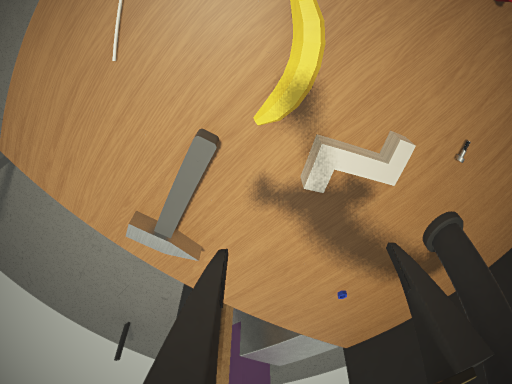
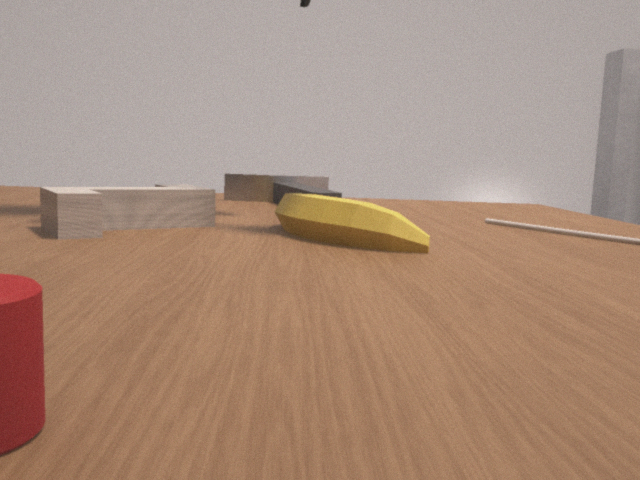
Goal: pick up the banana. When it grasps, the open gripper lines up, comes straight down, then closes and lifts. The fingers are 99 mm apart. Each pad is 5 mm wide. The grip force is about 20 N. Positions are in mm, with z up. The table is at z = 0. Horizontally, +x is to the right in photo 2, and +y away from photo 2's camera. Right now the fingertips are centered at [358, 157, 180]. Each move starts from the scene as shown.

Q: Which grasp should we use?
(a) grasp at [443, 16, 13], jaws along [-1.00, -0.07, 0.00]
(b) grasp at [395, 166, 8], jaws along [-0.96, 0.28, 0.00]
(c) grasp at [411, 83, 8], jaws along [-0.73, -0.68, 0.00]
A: (c)
